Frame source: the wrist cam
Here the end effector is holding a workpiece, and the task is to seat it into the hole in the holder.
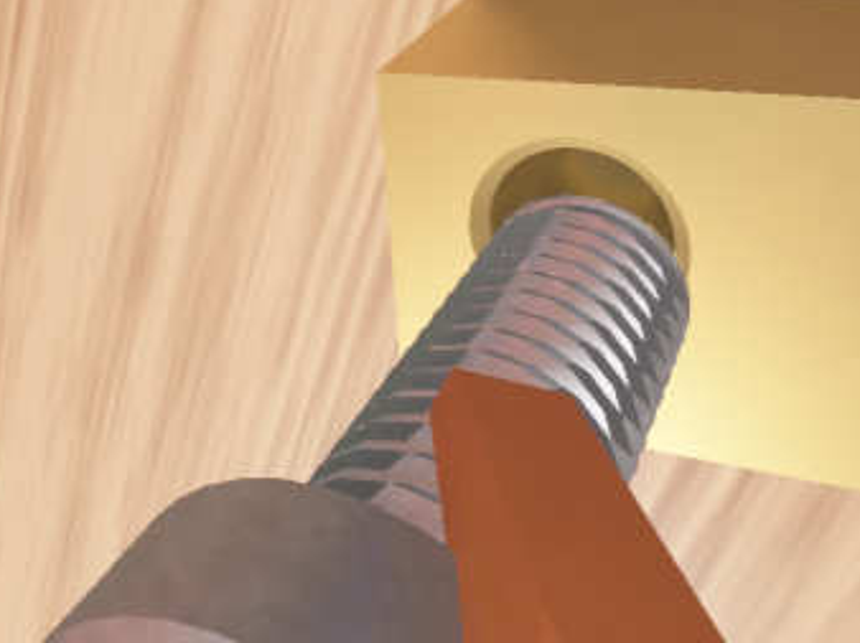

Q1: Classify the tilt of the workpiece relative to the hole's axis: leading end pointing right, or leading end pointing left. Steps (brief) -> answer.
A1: Leading end at x=587, y=285
30 mm back along its center line: x=485, y=469
If it were straight, that would be at x=498, y=477
The difference has a component of 15.6 px left
At about 14.26 px/mm, that's 15.6 / 14.26 = 1.1 mm
Its tail end leans asin(1.1 / 30) = 2° that way, so its leading end points right
Answer: Right
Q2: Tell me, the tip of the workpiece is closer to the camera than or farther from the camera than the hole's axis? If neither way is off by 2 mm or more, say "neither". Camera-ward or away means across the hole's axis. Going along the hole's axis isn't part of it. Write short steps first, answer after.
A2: Leading end at x=587, y=285, hole at x=574, y=240
Gap along the axis ≈ 21.2 mm
Pushed straight in, it lands at x=629, y=195
Its miss has a component of 64.1 px closer to the camera
Scale that way ≈ 7.7 px/mm
Offset = 64.1 / 7.7 = 8.3 mm
Answer: Closer
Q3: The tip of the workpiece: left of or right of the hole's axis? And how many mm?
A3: Right, 3.1 mm
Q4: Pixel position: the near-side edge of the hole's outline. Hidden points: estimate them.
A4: x=611, y=165
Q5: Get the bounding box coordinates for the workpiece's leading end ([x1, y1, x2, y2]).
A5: [497, 198, 685, 369]
